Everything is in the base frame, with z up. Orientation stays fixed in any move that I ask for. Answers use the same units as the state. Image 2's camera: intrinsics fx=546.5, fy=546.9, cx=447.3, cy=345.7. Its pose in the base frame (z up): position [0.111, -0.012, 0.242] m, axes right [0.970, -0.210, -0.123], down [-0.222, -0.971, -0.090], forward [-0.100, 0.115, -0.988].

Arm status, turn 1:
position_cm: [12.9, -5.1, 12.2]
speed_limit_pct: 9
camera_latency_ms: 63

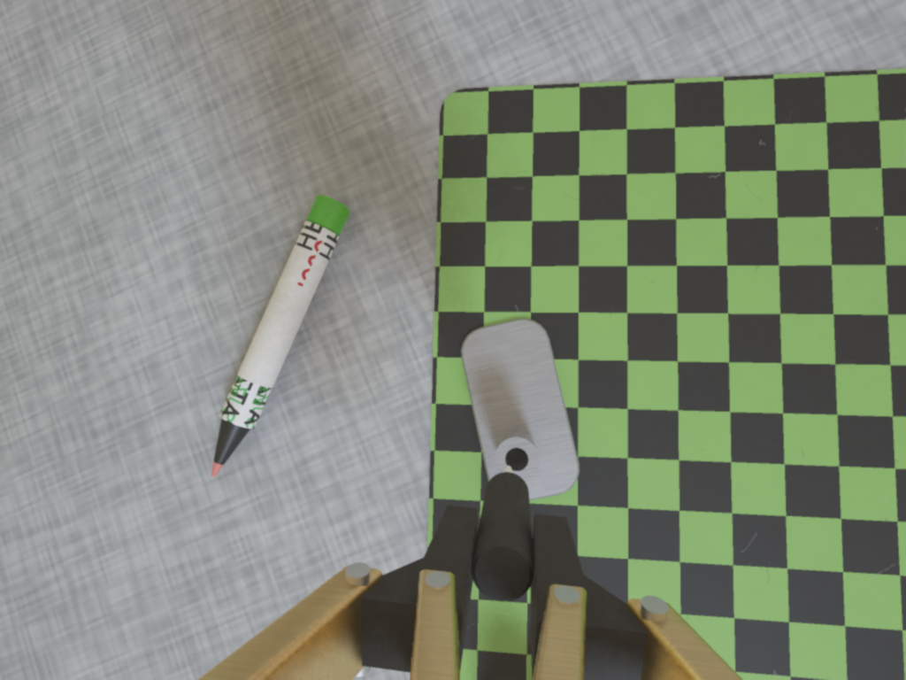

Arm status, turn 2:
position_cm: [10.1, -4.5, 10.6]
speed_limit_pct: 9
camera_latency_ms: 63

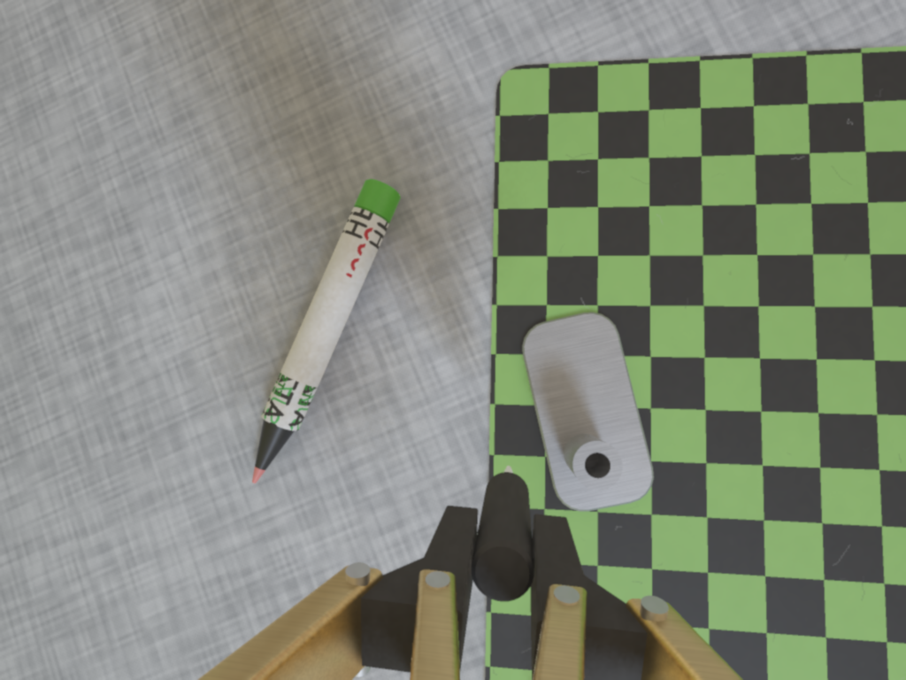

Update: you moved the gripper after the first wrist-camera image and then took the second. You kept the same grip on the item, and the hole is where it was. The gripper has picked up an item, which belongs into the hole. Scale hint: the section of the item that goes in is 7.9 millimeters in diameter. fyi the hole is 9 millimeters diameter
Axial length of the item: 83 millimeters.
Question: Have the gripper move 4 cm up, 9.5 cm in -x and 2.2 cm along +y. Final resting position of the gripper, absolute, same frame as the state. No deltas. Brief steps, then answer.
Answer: Now at [10.1, -4.5, 10.6]
Move by [-9.5, 2.2, 4.0]
x: 10.1 - 9.5 = 0.6
y: -4.5 + 2.2 = -2.3
z: 10.6 + 4.0 = 14.6
=> [0.6, -2.3, 14.6]
